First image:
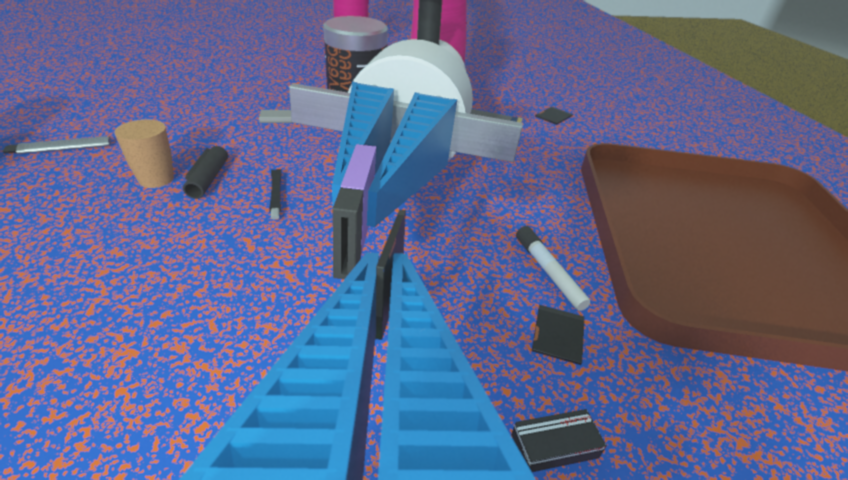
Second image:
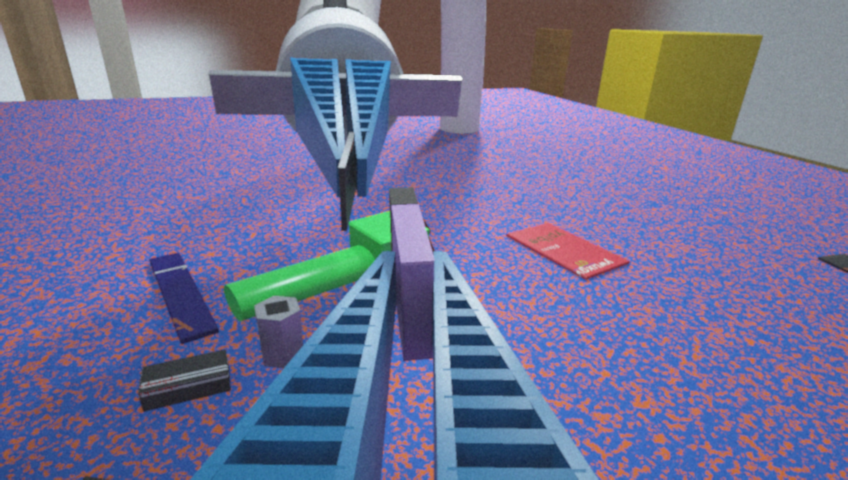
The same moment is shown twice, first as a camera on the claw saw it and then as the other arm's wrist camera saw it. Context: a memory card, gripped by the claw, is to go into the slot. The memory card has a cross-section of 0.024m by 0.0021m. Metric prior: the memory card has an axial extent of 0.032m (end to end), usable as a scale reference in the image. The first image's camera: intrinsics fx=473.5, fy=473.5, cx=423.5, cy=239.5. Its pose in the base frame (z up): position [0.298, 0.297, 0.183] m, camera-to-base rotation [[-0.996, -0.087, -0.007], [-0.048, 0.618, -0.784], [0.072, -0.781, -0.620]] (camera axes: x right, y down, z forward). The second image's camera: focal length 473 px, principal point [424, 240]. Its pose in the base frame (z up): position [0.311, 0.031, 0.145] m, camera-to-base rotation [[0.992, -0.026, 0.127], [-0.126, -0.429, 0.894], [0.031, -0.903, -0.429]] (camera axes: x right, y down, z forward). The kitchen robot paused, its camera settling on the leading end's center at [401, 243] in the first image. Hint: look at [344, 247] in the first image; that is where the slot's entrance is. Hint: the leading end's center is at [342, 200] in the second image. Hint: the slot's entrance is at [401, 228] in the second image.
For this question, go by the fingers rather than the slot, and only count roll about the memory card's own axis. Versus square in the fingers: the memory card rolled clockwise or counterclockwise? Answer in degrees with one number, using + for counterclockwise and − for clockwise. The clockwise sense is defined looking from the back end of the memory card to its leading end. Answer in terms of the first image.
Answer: -1
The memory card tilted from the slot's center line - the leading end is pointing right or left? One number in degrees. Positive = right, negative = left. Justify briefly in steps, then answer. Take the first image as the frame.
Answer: Leading end at [401, 243]
30 mm back along its center line: [380, 300]
If it were straight, that would be at [391, 310]
The difference has a component of 12.9 px left
At about 3.78 px/mm, that's 12.9 / 3.78 = 3.4 mm
Its back end leans asin(3.4 / 30) = 7° that way, so its leading end points right
Answer: +7
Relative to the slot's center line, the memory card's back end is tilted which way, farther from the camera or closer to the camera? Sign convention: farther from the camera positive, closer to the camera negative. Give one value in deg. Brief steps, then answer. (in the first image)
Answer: If it were straight, the memory card would be seen about 37° from end-on
It's seen about 32° from end-on
Its back end leans 37 - 32 = 5° closer to the camera, so its leading end points farther from the camera
Answer: -5
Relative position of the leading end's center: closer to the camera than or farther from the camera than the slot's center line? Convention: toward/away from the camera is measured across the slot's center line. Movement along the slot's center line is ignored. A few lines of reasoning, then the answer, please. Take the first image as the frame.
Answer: The first image: leading end at [401, 243], slot at [344, 247]
The second image: leading end at [342, 200], slot at [401, 228]
Let g be the gap along the axis, d the offset away from the first image's camera, and s the offset to the right in the first image
s ≈ 17.7 mm
In the first image it looks -6.2 mm out along the axis: 0.63 g + 0.77 d - 0.07 s = -6.2
In the second image it looks 12.7 mm out along the axis: 0.45 g - 0.89 d + 0.02 s = 12.7
Solving: g = 5.6 mm, d = -11.0 mm
Answer: closer
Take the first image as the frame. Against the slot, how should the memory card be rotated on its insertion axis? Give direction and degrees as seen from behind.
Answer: Clockwise 3°
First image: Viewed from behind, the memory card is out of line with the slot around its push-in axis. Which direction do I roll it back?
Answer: Clockwise
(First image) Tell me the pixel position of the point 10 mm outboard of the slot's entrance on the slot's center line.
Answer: [338, 266]
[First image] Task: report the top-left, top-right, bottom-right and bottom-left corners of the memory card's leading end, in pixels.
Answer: [399, 209], [406, 209], [402, 274], [396, 273]
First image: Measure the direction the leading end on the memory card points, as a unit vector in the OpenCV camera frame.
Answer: [0.14, -0.50, 0.85]
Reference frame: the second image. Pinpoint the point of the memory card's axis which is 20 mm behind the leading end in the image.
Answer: [349, 175]
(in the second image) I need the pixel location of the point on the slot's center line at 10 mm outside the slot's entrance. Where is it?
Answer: [399, 216]
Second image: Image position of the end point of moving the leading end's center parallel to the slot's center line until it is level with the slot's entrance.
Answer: [342, 207]
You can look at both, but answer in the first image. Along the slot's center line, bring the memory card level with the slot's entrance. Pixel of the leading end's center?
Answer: [402, 232]
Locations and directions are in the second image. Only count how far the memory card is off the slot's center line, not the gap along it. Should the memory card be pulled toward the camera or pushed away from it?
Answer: pushed
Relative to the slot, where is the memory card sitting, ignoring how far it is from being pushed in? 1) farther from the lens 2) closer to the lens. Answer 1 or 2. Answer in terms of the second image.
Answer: 2
